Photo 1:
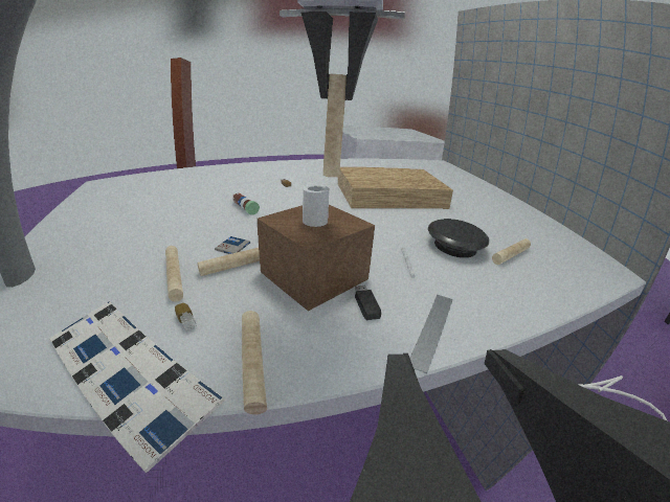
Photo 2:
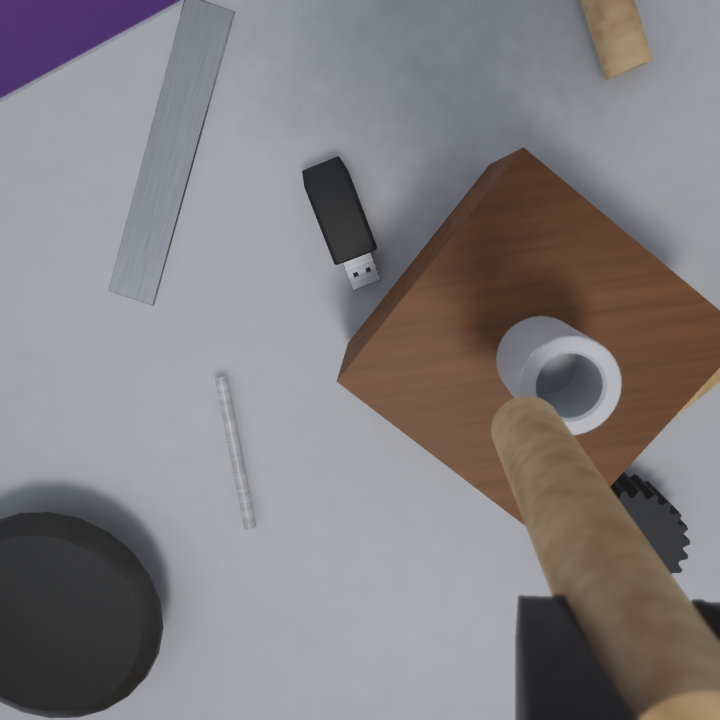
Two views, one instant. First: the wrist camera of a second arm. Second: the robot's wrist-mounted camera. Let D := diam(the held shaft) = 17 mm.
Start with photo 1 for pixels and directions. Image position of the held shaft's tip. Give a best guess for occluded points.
(331,175)
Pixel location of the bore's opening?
(316,188)
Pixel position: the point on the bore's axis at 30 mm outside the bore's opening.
(317,159)
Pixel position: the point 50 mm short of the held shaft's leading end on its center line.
(334,126)
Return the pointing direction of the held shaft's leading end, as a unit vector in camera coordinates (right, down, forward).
[-0.07, 0.89, 0.45]
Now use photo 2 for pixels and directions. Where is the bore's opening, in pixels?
(569,386)
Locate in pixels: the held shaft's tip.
(525,429)
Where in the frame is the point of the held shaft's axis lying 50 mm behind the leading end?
(577,525)
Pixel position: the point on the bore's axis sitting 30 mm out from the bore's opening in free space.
(605,419)
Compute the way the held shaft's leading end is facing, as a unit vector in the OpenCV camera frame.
[0.05, -0.24, 0.97]
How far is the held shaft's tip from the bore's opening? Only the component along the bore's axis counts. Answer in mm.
12.8 mm
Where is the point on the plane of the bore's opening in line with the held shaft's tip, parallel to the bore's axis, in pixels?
(516,414)
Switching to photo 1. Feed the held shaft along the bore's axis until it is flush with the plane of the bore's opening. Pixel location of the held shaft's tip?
(330,187)
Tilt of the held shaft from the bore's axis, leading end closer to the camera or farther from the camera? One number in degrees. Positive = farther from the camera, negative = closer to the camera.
-3
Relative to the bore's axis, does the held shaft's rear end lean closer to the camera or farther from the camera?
Farther
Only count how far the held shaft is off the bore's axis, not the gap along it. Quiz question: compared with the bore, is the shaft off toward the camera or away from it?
Away from it
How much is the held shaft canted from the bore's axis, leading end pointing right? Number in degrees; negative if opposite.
-1
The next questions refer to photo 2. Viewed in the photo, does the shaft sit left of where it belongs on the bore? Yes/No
Yes
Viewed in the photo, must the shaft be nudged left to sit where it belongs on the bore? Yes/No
No
